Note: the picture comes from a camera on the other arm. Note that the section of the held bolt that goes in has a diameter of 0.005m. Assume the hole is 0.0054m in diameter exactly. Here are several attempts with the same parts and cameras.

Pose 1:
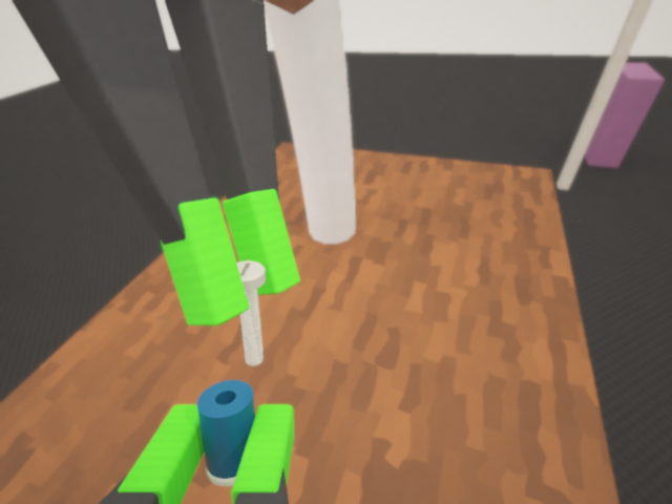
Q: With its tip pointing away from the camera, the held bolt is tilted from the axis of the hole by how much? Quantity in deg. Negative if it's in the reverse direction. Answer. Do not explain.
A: +10
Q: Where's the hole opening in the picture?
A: (225, 397)
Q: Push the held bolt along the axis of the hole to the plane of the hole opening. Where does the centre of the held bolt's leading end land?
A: (255, 375)
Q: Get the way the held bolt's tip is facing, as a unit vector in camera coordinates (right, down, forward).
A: [-0.04, 0.89, 0.46]
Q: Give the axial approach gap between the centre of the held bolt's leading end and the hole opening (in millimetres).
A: 5

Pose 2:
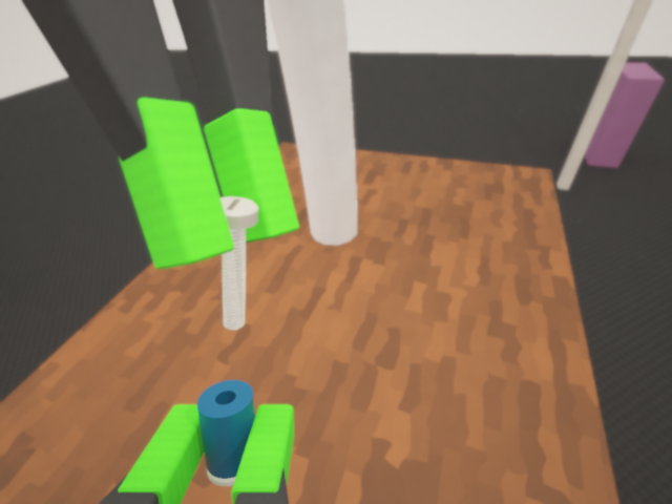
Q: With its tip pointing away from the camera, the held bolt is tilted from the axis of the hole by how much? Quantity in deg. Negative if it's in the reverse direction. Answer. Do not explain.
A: +13
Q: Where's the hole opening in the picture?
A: (225, 397)
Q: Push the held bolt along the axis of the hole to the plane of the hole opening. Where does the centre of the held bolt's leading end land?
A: (242, 405)
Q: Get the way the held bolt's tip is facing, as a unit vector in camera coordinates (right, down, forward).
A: [-0.14, 0.88, 0.46]
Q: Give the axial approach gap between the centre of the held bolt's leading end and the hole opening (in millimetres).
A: 24
